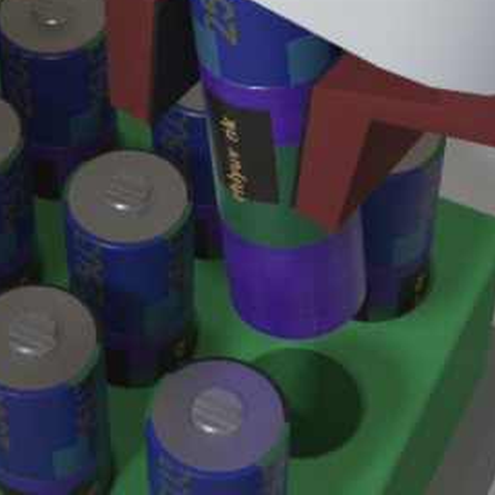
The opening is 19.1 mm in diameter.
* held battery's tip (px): [297, 290]
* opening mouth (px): [296, 398]
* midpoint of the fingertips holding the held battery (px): [265, 118]
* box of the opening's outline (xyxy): [230, 345, 362, 455]
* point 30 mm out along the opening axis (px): [303, 273]
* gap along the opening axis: 27.7 mm
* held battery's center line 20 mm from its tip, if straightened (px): [303, 195]
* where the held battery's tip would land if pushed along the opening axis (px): [291, 404]
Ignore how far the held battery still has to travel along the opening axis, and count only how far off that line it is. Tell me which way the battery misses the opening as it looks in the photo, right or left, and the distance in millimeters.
Left, 0.7 millimeters
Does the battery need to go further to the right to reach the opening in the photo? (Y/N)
Y
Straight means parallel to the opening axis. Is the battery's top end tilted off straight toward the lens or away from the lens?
Away from the lens, 5 degrees.
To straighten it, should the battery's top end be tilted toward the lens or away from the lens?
Toward the lens, 5 degrees.
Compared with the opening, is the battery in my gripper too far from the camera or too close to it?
It's too close to the camera.
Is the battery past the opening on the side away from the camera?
No
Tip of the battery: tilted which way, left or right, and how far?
6° to the right
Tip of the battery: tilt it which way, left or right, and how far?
6° to the left
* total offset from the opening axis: 1.3 mm
